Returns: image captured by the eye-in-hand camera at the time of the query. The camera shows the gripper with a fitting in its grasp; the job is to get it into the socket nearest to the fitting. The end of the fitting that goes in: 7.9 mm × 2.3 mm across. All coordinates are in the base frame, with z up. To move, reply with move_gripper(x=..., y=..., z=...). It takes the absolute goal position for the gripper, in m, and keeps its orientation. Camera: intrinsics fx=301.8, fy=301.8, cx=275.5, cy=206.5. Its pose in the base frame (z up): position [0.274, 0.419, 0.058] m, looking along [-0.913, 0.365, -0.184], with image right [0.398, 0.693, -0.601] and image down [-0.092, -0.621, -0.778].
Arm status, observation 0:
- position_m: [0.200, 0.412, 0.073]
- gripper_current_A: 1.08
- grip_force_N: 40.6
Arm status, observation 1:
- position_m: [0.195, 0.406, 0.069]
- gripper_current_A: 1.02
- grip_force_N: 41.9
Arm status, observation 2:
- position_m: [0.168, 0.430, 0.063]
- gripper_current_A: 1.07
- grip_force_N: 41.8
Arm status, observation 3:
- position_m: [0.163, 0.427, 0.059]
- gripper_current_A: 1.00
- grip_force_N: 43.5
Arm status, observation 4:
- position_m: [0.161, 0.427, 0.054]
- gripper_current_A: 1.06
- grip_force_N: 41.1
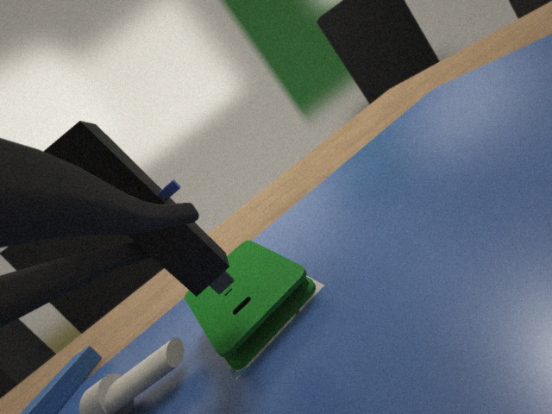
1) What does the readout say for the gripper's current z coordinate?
0.054
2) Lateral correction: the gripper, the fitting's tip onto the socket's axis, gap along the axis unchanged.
move_gripper(x=0.160, y=0.427, z=0.054)
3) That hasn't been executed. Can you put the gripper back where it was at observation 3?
move_gripper(x=0.163, y=0.427, z=0.059)
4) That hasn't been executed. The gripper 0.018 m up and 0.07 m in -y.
move_gripper(x=0.161, y=0.357, z=0.072)
